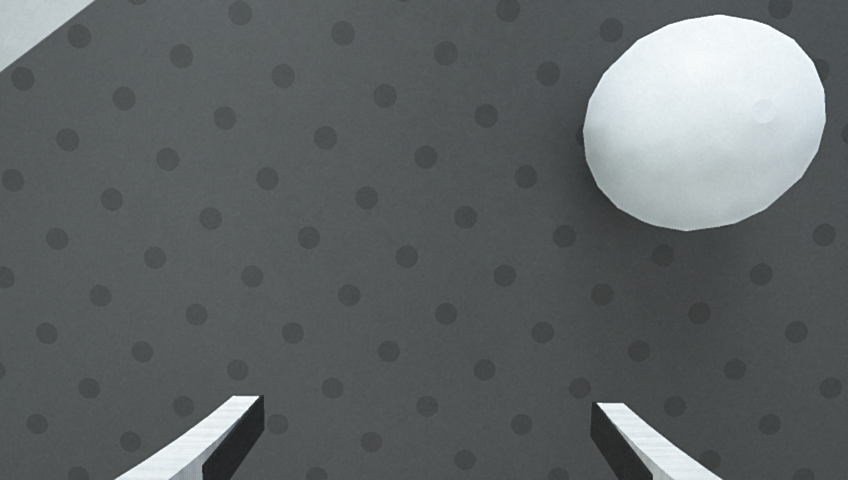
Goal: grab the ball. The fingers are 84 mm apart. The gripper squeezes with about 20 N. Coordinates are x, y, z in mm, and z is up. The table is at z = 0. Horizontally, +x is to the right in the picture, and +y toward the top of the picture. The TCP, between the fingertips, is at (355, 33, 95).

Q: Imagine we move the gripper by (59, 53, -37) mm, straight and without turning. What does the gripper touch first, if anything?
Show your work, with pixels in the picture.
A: Path of the gripper's tip: (427, 415) to (610, 204)
Height above the table: 95 mm to 58 mm
After 81 mm, a finger hits the ball at (735, 204).
Answer: The ball
